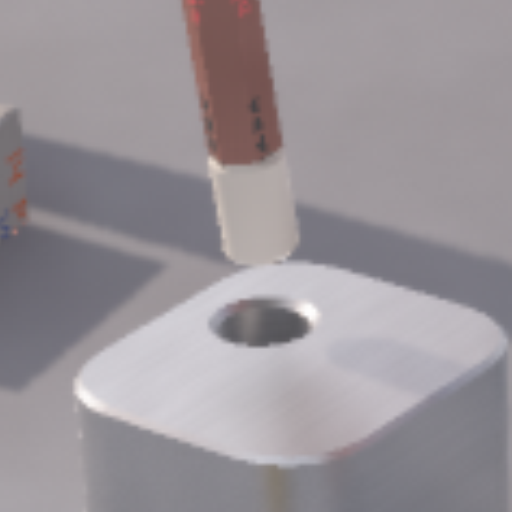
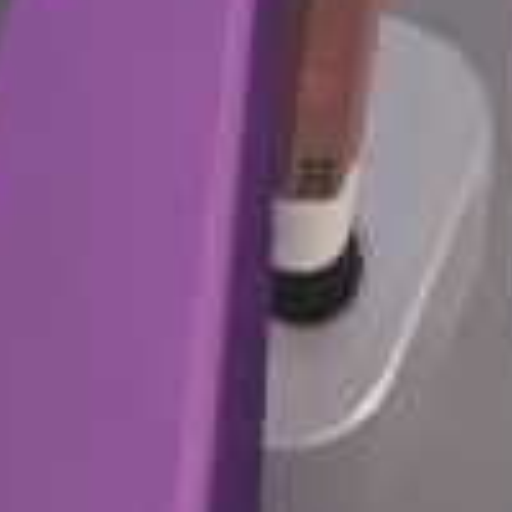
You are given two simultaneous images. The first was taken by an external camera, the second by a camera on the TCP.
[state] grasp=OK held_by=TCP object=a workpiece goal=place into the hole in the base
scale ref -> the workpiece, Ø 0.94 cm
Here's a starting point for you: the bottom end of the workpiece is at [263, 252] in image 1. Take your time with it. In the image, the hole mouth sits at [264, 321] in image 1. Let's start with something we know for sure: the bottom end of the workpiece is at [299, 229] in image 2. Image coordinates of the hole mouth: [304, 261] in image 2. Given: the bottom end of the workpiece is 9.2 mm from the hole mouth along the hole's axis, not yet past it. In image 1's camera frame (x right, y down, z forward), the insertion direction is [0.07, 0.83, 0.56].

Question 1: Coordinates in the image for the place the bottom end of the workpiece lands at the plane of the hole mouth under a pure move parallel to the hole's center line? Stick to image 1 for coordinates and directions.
[266, 319]

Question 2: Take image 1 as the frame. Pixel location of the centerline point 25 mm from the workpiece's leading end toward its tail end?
[231, 67]

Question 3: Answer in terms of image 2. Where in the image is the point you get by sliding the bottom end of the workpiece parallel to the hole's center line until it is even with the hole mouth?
[302, 266]

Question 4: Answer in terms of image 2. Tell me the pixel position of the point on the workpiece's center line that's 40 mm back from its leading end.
[327, 14]

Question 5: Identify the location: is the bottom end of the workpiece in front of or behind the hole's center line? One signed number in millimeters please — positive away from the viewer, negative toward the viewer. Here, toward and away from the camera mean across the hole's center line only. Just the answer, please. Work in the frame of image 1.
0

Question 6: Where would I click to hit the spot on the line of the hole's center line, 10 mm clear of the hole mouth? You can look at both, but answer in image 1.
[260, 248]

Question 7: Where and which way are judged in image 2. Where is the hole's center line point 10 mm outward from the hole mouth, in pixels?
[301, 221]
